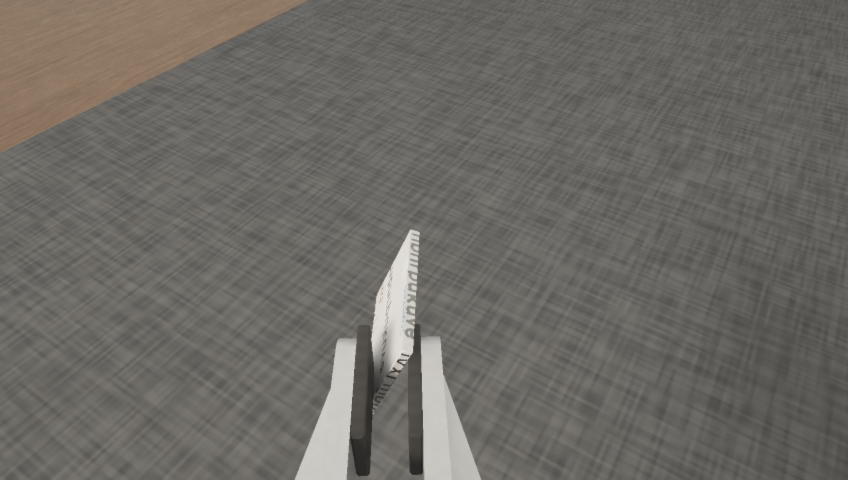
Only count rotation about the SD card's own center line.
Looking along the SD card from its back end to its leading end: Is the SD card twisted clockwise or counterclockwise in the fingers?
clockwise
